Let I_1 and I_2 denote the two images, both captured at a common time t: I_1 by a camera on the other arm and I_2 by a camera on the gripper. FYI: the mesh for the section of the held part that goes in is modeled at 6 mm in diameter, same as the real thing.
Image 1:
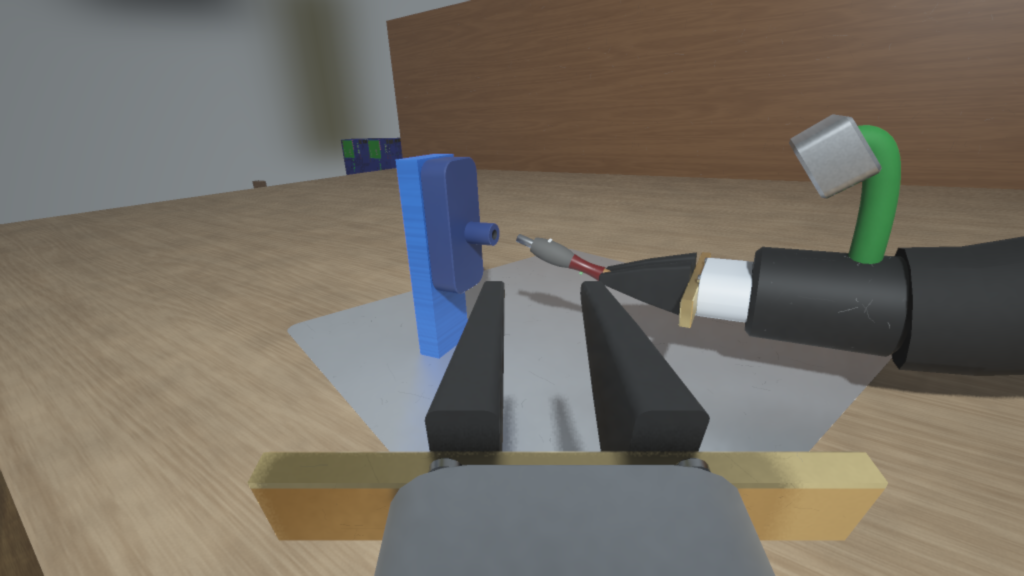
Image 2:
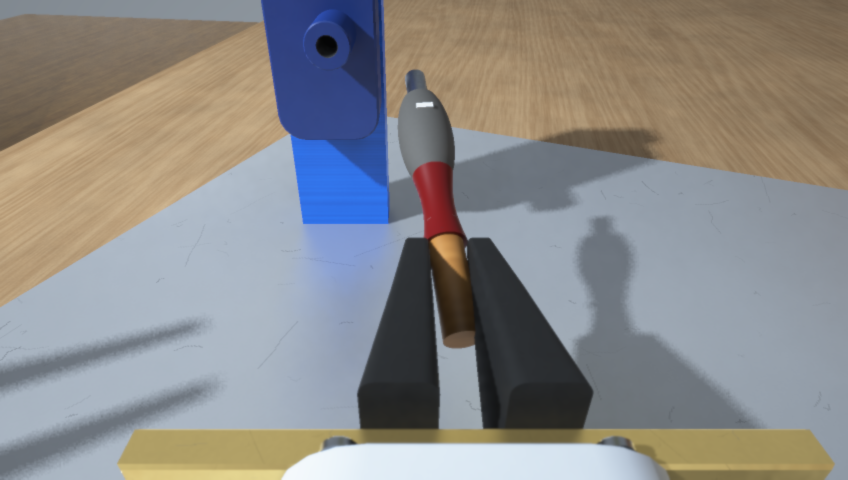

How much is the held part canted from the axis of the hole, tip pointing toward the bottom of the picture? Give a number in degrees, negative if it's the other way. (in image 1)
-18.2
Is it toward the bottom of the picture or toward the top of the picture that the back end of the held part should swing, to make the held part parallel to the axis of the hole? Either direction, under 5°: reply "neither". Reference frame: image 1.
Up
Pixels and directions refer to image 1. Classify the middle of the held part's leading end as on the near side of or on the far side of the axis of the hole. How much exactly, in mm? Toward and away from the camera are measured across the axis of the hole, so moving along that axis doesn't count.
Far side, 26.9 mm
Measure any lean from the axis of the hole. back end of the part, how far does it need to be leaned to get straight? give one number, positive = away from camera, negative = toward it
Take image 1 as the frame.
-12.6°
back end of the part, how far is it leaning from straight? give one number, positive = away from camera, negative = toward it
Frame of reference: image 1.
+12.6°
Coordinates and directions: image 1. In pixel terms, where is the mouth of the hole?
(494,234)
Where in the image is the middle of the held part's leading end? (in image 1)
(517,237)
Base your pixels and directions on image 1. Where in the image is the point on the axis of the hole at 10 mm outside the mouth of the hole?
(508,235)
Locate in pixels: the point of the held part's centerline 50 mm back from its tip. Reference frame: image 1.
(586,267)
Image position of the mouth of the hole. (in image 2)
(326,46)
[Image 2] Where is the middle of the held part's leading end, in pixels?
(414,77)
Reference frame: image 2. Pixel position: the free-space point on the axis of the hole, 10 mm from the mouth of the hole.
(321,55)
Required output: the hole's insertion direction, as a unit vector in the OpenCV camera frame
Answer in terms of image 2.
[0.00, -0.56, 0.83]
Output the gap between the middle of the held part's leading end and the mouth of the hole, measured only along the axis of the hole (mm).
3.0 mm
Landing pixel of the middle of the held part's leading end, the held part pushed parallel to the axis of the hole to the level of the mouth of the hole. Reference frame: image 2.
(414,74)
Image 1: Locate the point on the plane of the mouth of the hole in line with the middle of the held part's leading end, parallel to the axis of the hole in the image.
(513,237)
